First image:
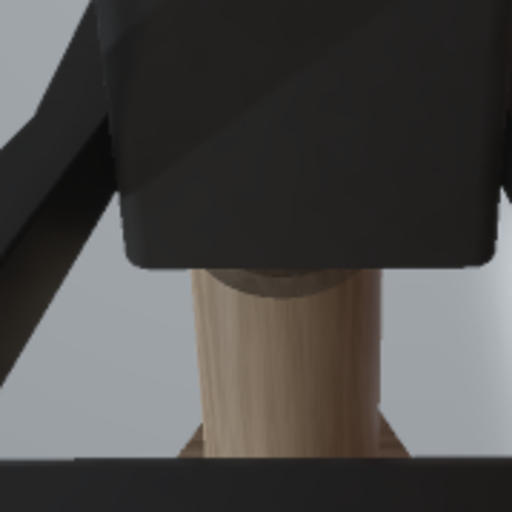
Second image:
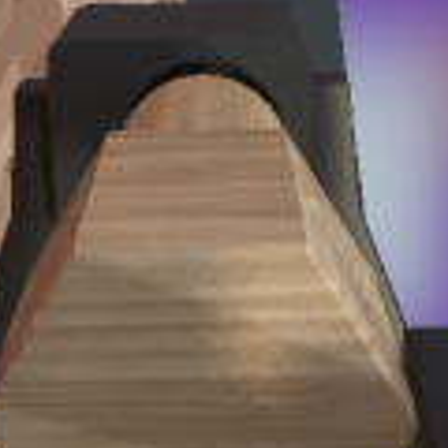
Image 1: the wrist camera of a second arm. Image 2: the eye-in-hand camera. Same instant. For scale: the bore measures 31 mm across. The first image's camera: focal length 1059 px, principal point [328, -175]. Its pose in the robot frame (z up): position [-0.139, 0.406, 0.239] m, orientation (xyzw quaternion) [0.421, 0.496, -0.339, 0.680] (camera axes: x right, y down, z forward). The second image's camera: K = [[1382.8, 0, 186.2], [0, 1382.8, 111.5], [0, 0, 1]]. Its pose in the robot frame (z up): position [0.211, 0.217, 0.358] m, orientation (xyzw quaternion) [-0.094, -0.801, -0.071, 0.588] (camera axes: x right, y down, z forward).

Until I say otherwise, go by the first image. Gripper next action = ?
It's lined up and straight, so guide it straight in.
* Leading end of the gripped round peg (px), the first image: [285, 208]
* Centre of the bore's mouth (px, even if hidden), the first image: [284, 154]
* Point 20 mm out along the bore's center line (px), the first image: [287, 251]
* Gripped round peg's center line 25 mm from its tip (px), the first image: [288, 323]
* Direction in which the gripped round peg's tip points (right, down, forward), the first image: [0.00, -0.91, -0.41]
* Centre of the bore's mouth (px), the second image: [203, 139]
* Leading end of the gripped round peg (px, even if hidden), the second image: [203, 154]
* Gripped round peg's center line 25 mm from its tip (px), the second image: [202, 193]
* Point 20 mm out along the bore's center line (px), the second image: [202, 167]
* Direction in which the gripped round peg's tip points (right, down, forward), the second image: [0.02, -0.23, 0.97]
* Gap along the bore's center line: 10.9 mm
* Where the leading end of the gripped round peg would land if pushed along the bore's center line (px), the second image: [204, 140]
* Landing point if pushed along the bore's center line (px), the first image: [283, 154]
